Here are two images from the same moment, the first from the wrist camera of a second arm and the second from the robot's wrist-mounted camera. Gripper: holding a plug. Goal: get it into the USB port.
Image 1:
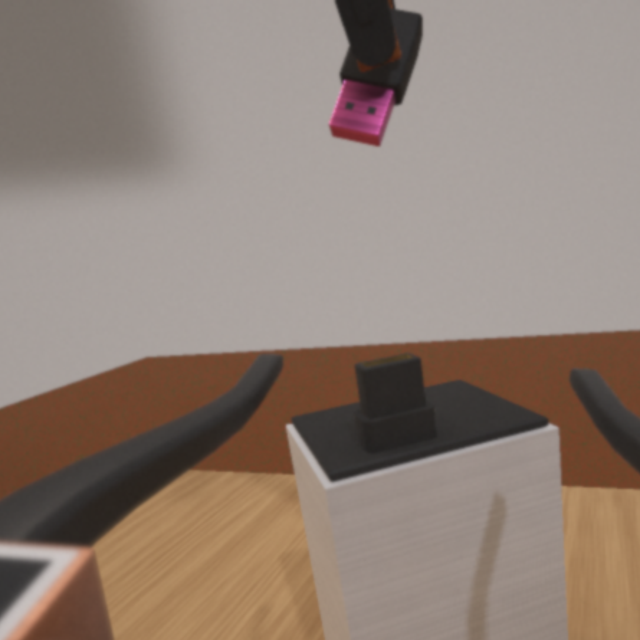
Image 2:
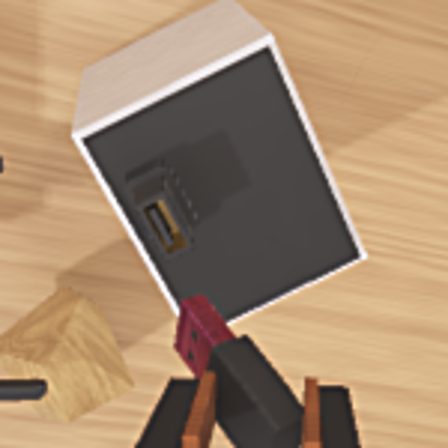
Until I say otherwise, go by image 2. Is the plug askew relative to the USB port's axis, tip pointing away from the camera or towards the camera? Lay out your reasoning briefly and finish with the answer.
Tip at [187, 320]
20 mm back along its center line: [248, 400]
If it were straight, that would be at [196, 375]
The difference has a component of 44.3 px away from the camera
At about 5.41 px/mm, that's 44.3 / 5.41 = 8.2 mm
Its back end leans asin(8.2 / 20) = 24° that way, so its tip points towards the camera
Answer: towards
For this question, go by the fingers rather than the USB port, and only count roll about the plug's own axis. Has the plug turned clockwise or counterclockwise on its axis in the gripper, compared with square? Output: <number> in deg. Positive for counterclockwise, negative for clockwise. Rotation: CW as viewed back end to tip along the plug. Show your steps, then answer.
Across its tip, its midline runs from [176, 324] to [198, 317]
Square in the fingers, that would run from [176, 326] to [198, 315]
So it's rolled about 12° clockwise
Answer: -12
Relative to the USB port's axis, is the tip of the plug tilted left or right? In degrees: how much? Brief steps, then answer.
Tip at [187, 320]
20 mm back along its center line: [248, 400]
If it were straight, that would be at [196, 375]
The difference has a component of 48.6 px right
At about 6.27 px/mm, that's 48.6 / 6.27 = 7.8 mm
Its back end leans asin(7.8 / 20) = 23° that way, so its tip points left
Answer: left, 23 degrees
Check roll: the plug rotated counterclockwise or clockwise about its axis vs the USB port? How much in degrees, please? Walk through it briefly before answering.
Across its tip, its midline runs from [176, 324] to [198, 317]
Matched to the USB port, that would run from [176, 328] to [197, 313]
So it's rolled about 28° clockwise
Answer: clockwise, 28 degrees
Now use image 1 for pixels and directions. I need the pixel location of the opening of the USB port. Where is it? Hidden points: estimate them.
[387, 360]
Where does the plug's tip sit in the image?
[354, 136]
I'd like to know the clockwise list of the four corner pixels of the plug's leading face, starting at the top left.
[328, 125], [378, 135], [380, 147], [331, 137]
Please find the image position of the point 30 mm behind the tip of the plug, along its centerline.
[393, 24]
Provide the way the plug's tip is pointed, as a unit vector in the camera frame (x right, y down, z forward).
[-0.31, 0.94, -0.13]
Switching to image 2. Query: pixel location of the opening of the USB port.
[165, 227]
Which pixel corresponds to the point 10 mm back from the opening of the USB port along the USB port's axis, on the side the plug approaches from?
[167, 242]
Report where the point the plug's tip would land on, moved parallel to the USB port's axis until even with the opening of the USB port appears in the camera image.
[170, 222]
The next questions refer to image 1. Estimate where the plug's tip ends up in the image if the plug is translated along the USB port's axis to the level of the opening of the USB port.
[383, 359]
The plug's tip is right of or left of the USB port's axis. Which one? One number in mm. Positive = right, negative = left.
-1.0
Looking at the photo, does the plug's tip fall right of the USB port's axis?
no
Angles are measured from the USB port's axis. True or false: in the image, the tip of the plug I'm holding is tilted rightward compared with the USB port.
False
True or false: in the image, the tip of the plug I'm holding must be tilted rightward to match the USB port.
True
